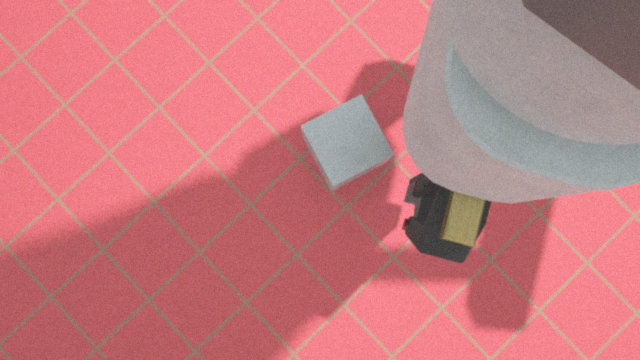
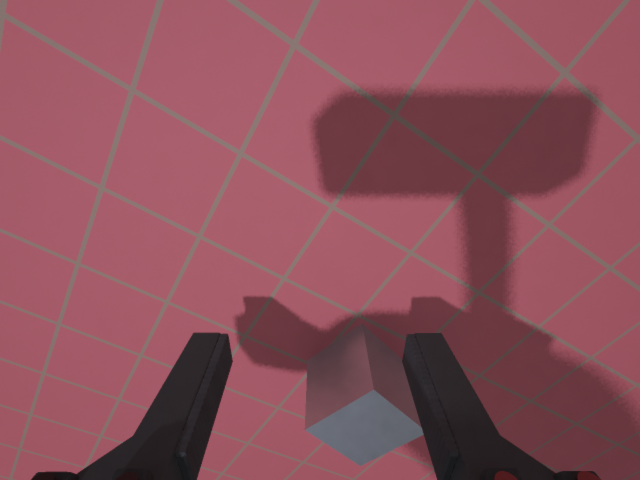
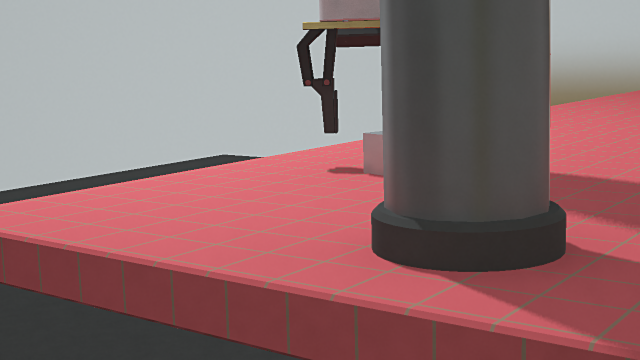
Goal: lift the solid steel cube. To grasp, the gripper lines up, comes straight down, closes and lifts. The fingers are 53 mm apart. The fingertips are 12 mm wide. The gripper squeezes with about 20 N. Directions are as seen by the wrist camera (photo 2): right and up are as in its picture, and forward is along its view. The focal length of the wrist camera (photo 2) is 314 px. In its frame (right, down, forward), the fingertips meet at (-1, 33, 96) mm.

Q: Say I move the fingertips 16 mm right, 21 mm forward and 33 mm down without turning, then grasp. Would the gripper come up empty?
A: No.

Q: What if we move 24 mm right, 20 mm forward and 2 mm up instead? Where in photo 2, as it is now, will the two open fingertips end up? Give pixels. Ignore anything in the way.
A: (310, 322) and (453, 323)
